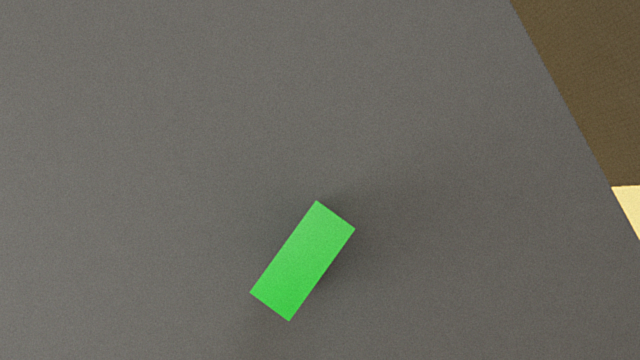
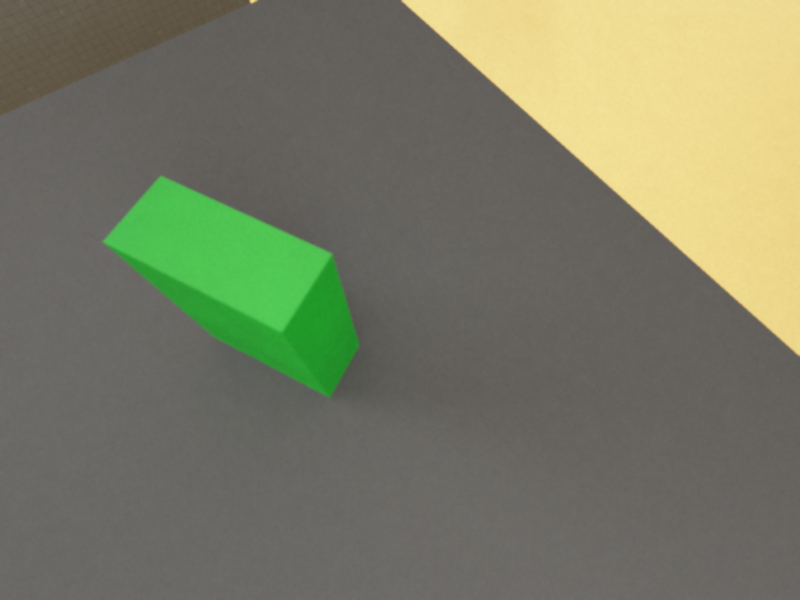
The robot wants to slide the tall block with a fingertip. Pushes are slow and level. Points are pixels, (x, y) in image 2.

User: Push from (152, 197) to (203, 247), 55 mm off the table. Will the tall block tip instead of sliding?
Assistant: No.
